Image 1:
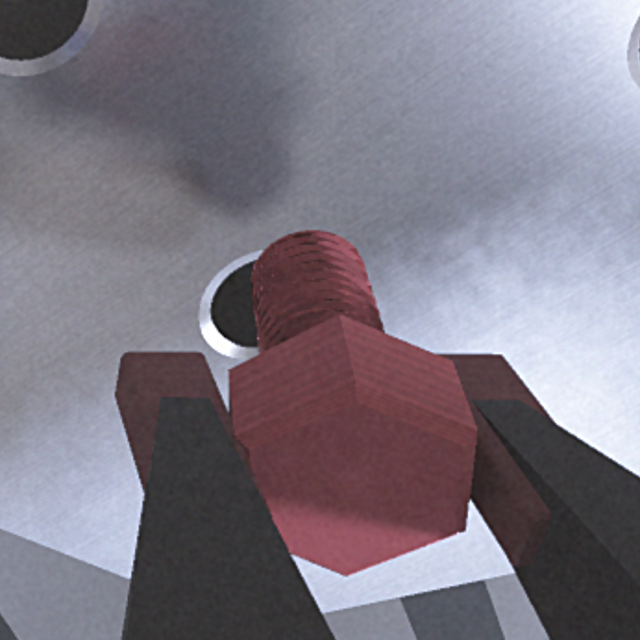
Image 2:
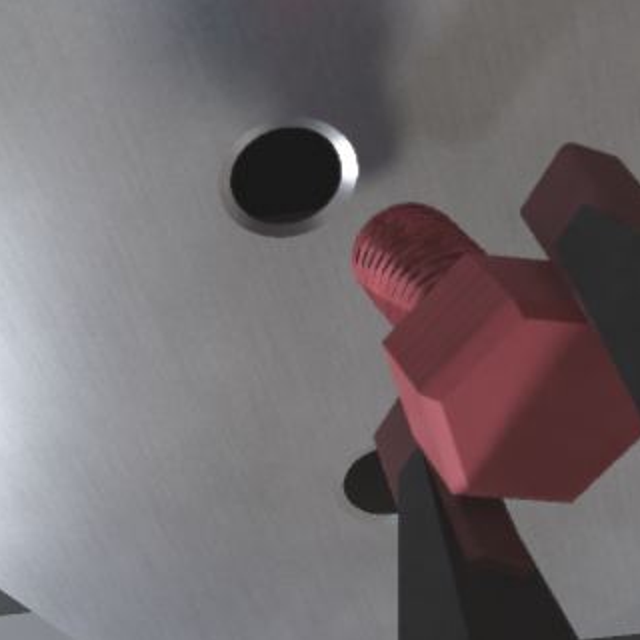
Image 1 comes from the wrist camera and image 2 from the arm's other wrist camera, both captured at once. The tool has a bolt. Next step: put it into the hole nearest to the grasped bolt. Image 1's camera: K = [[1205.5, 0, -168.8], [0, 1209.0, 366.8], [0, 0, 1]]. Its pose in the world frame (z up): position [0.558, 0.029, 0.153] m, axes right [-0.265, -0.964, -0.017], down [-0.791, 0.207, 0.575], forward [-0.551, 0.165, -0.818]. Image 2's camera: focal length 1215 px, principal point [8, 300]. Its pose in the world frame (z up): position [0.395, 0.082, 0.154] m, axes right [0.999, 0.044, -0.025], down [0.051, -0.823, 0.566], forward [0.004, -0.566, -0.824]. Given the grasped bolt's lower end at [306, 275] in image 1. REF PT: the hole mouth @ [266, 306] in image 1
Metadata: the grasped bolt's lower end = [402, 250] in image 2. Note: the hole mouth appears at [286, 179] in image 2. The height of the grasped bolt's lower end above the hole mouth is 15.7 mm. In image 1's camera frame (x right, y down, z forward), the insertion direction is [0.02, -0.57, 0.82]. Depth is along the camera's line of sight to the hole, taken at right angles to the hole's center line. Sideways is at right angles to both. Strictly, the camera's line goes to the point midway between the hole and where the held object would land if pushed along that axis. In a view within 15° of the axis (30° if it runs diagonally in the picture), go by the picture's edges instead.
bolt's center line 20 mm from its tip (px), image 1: [322, 351]
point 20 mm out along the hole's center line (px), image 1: [303, 377]
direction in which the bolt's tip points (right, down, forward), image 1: [0.21, -0.56, 0.80]
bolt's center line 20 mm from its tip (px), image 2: [453, 305]
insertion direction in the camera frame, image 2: [0.02, -0.57, 0.82]
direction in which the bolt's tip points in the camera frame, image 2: [-0.04, -0.40, 0.91]
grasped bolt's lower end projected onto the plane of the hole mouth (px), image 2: [378, 197]
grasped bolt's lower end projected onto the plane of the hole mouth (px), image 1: [275, 223]

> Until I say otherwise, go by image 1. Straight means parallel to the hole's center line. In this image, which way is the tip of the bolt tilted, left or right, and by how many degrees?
Right, 9 degrees

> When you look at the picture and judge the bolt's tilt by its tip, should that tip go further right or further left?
The tip should go further left.

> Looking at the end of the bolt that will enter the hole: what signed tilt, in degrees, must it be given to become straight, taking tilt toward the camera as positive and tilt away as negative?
7°

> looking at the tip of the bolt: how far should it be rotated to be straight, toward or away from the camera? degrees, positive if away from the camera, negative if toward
-7°

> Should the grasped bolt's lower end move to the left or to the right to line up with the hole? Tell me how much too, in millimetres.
left, 7.3 mm

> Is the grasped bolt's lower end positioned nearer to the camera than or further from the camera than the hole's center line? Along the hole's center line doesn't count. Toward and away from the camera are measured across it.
nearer

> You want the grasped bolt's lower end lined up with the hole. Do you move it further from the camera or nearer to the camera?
further
